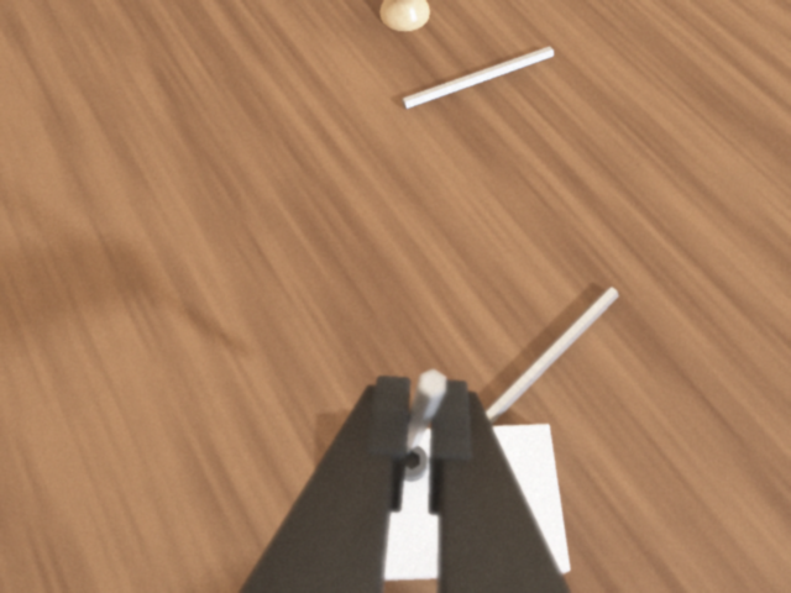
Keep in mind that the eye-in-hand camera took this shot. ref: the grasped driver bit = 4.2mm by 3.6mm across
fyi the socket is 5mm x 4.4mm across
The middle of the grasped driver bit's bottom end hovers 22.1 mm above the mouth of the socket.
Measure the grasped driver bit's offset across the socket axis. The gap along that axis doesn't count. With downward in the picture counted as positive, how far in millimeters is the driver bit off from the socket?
+1 mm

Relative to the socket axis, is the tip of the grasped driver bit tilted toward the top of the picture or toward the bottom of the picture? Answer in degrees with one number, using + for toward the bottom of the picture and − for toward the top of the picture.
-8

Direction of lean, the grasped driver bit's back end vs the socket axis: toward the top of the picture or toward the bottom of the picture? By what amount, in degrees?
down, 8°

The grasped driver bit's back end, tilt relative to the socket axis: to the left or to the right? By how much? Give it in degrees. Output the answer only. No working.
right, 2°

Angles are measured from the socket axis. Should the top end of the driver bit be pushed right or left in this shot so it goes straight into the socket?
Left.
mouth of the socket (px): x=411, y=459
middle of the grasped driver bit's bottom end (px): x=411, y=439
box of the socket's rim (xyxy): [402, 450, 420, 469]
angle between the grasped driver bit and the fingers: 45°
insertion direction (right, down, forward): [0.01, 0.46, 0.89]
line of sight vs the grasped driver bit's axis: 8°
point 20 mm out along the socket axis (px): x=412, y=438
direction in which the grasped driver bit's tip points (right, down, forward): [-0.02, 0.33, 0.94]
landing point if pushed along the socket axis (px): x=411, y=463
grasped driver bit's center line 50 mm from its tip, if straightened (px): x=413, y=352
